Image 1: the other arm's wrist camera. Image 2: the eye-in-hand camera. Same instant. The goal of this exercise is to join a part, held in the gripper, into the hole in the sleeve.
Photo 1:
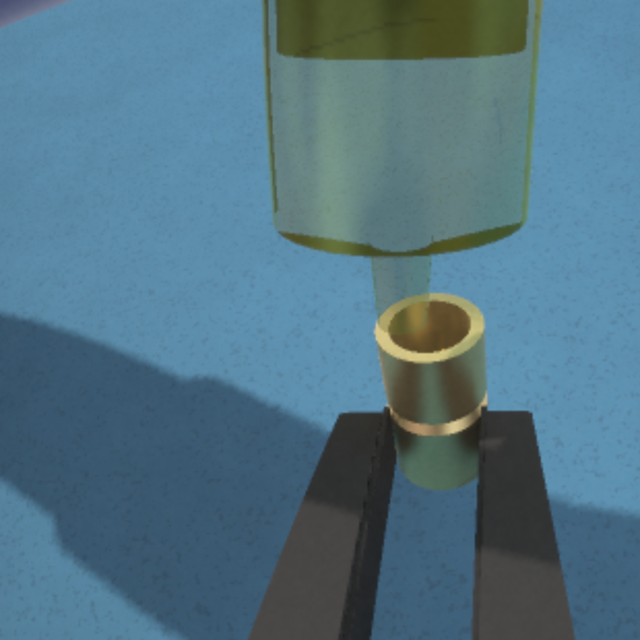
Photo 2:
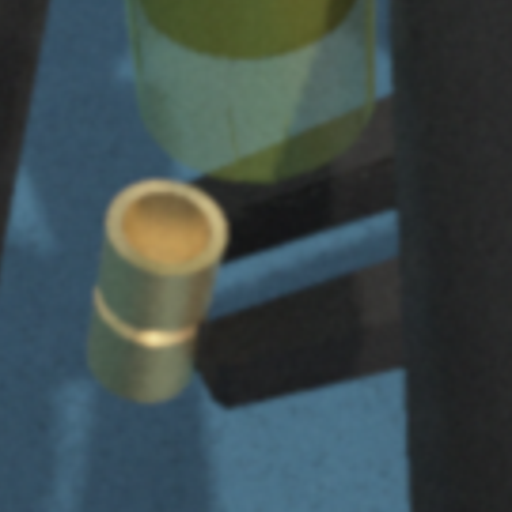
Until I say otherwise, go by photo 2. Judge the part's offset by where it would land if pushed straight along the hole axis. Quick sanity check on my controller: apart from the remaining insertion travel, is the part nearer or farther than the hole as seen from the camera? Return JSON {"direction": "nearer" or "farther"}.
{"direction": "farther"}

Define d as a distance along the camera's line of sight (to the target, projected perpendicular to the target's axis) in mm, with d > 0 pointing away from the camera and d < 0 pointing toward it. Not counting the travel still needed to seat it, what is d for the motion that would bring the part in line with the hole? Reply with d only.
-4.0

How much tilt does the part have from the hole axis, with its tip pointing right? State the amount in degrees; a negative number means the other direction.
+11

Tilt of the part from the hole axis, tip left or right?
Right

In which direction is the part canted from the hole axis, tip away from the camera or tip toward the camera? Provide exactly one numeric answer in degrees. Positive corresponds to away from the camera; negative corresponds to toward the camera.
+4

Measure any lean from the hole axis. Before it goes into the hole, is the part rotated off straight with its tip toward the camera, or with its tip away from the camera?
It's rotated with its tip away from the camera.

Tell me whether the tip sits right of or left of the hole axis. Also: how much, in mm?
Right, 8.3 mm

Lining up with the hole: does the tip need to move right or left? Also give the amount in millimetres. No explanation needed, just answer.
Left, 8.3 mm
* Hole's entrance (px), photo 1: [429, 325]
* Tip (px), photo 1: [402, 323]
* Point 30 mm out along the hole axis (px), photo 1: [407, 74]
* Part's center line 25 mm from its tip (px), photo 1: [400, 67]
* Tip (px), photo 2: [261, 167]
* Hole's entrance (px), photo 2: [166, 226]
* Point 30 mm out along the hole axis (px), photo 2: [206, 19]
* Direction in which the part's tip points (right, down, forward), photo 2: [0.10, 0.77, 0.63]
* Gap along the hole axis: 7.7 mm
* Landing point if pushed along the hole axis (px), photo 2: [249, 215]
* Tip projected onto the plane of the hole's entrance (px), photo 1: [410, 380]
